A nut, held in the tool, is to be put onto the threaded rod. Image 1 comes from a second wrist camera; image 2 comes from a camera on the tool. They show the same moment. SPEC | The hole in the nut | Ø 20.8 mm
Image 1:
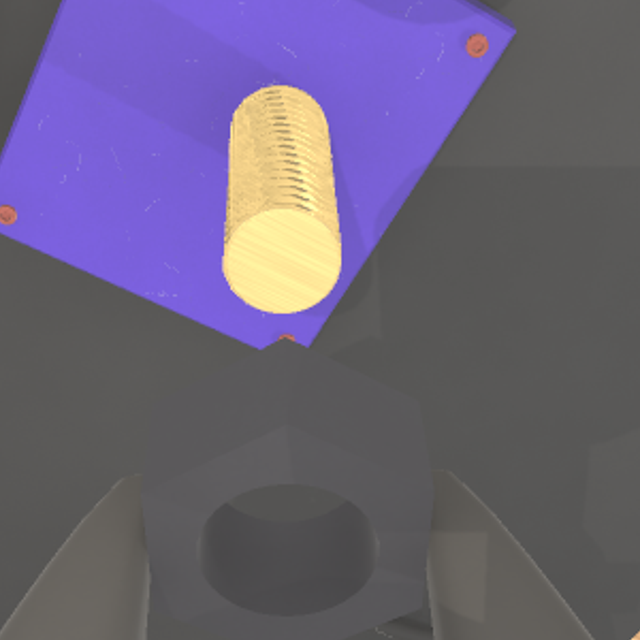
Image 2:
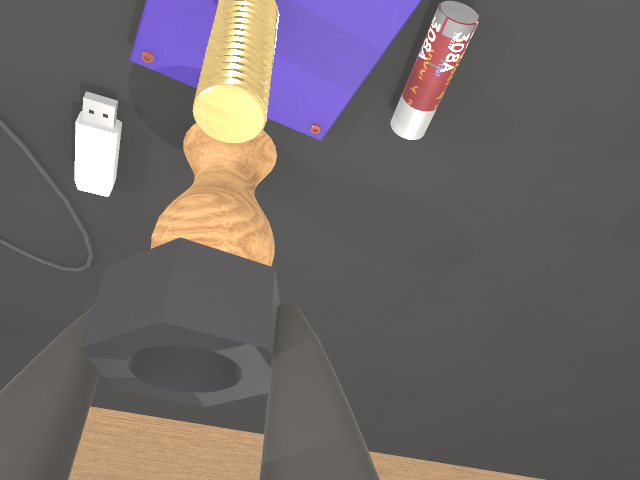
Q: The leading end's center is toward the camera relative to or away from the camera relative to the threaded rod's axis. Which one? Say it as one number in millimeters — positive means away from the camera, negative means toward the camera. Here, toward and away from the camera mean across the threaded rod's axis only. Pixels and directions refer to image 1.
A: -1.7
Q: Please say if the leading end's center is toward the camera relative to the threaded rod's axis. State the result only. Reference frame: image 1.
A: Yes
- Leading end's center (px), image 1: (285, 460)
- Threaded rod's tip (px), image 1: (282, 264)
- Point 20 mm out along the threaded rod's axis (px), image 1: (283, 330)
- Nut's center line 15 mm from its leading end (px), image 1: (287, 541)
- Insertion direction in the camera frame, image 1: [-0.01, -0.65, 0.76]
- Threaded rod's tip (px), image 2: (229, 117)
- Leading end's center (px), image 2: (200, 292)
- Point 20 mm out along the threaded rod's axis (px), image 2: (219, 170)
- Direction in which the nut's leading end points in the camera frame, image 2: [0.01, -0.79, 0.61]
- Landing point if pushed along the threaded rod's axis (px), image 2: (230, 122)
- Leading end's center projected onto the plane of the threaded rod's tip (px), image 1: (281, 255)
